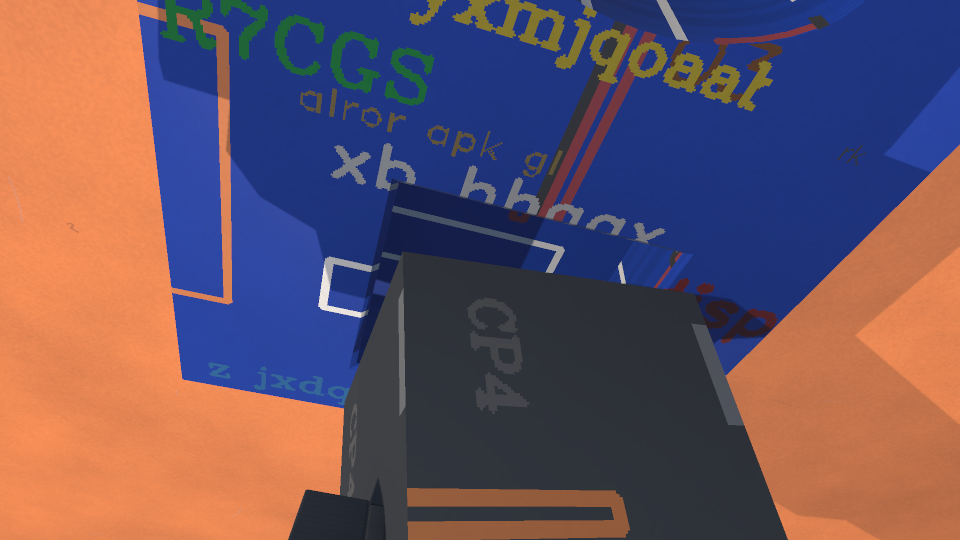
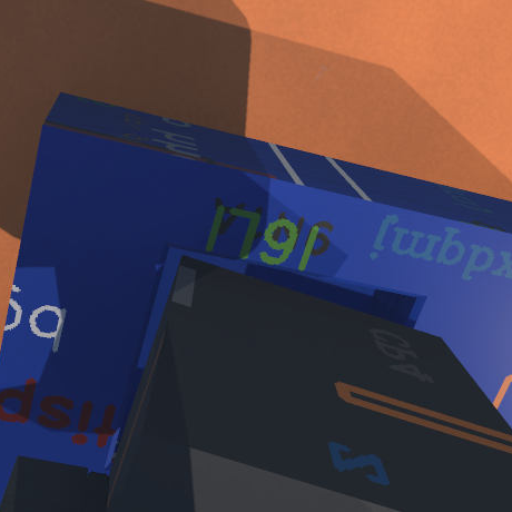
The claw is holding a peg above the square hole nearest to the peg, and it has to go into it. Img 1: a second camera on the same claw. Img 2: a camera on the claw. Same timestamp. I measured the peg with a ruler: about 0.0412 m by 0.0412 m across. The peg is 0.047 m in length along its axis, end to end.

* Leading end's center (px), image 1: [502, 353]
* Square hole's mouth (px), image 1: [501, 318]
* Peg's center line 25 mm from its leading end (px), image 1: [525, 525]
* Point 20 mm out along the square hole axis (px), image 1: [500, 428]
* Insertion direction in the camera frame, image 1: [0.03, -0.70, 0.72]
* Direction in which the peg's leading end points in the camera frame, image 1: [-0.09, -0.80, 0.60]
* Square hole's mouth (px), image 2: [261, 385]
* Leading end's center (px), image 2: [267, 413]
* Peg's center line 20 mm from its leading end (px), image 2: [277, 497]
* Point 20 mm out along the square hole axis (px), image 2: [286, 474]
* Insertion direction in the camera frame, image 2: [-0.11, -0.37, 0.92]
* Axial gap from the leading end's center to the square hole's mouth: 7.1 mm
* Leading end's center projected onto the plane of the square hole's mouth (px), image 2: [259, 386]
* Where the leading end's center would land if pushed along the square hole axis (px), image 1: [502, 318]
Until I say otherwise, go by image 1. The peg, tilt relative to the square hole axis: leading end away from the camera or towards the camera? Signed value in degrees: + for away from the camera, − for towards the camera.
-9
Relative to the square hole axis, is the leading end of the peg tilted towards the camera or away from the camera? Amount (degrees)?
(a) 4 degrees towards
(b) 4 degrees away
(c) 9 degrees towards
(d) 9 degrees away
c
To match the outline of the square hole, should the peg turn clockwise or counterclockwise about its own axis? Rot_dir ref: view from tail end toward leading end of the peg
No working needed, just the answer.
Counterclockwise
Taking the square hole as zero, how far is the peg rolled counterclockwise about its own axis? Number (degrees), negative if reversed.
-3
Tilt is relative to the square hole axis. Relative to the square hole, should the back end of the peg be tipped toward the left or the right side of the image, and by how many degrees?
Toward the left side, 7 degrees
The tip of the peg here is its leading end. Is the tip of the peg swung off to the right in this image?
No.
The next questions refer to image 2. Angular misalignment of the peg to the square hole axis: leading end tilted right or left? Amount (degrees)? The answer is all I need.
Right, 5 degrees
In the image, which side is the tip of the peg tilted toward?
Right
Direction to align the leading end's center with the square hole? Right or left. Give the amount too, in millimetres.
Right, 0.3 mm
